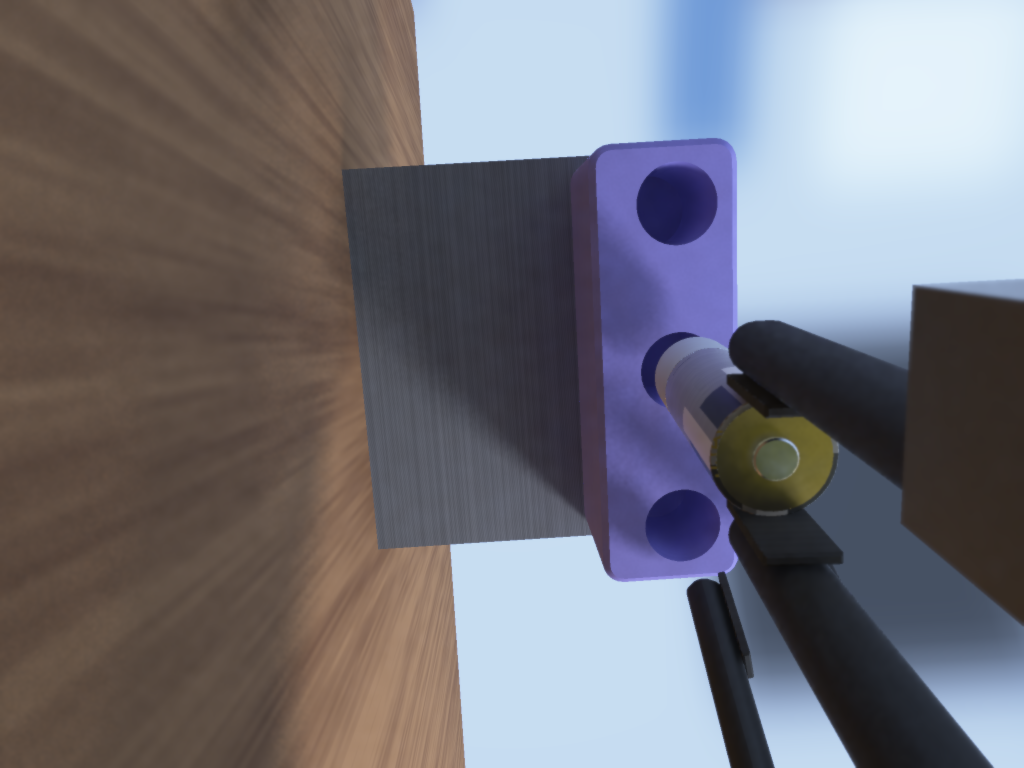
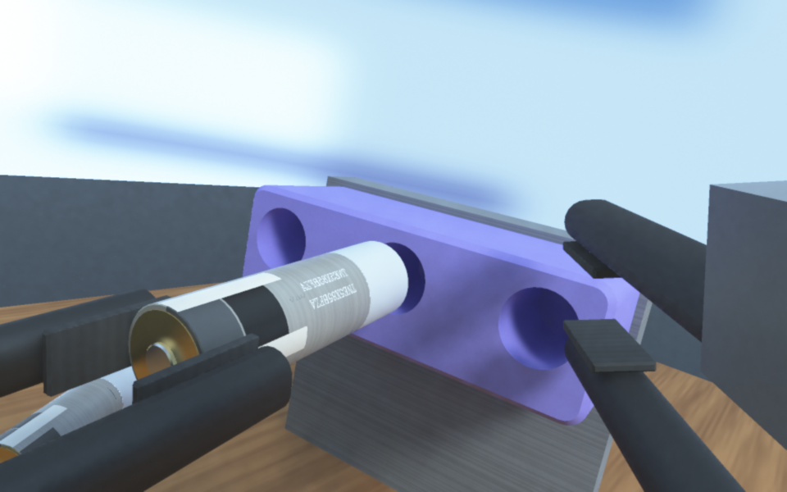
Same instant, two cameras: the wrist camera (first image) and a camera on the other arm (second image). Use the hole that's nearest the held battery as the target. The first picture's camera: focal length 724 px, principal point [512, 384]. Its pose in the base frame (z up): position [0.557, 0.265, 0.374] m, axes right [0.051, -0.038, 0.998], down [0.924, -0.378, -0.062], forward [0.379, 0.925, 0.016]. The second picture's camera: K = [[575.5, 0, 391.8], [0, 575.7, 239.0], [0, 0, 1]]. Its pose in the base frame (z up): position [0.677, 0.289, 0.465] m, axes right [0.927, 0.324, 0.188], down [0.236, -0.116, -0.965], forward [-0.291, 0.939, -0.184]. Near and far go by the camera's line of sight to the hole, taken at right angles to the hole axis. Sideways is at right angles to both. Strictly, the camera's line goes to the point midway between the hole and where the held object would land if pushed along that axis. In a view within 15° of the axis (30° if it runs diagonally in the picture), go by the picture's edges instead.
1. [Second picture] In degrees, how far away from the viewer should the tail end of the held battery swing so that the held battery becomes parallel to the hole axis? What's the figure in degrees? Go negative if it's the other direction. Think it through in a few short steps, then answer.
Leading end at [375, 277]
50 mm back along its center line: [246, 329]
If it were straight, that would be at [244, 307]
The difference has a component of 3.8 px away from the viewer
At about 3.48 px/mm, that's 3.8 / 3.48 = 1.1 mm
Its tail end leans asin(1.1 / 50) = 1° that way, so its leading end points toward the viewer
=> -1
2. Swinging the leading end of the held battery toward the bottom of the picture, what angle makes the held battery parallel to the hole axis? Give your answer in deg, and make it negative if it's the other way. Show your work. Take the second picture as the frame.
Leading end at [375, 277]
50 mm back along its center line: [246, 329]
If it were straight, that would be at [244, 307]
The difference has a component of 21.9 px toward the bottom of the picture
At about 4.88 px/mm, that's 21.9 / 4.88 = 4.5 mm
Its tail end leans asin(4.5 / 50) = 5° that way, so its leading end points toward the top of the picture
=> 5
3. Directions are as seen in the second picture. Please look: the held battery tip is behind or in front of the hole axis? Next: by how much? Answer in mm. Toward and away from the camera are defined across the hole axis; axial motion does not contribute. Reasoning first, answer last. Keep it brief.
The second picture: leading end at [375, 277], hole at [393, 278]
The first picture: leading end at [695, 376], hole at [680, 371]
Let g be the gap along the axis, d the offset away from the second picture's camera, and s the offset downward in the second picture
s ≈ -1.3 mm
In the second picture it looks 4.6 mm out along the axis: 0.53 g + 0.85 d + 0.01 s = 4.6
In the first picture it looks 4.1 mm out along the axis: 0.29 g - 0.85 d - 0.44 s = 4.1
Solving: g = 9.9 mm, d = -0.8 mm
=> In front, 0.8 mm
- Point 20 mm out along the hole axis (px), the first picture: [700, 383]
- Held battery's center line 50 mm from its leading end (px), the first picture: [744, 426]
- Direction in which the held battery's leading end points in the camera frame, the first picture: [0.06, -0.20, 0.98]
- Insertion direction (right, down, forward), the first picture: [-0.03, -0.17, 0.98]
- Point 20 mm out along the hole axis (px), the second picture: [354, 287]
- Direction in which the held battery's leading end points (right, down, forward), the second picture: [0.51, -0.15, 0.85]
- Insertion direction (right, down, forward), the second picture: [0.51, -0.06, 0.86]
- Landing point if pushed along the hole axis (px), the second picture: [394, 273]
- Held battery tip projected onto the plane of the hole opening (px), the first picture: [685, 370]
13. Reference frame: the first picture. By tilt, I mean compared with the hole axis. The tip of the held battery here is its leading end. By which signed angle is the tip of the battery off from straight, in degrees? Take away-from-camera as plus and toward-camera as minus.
+4°
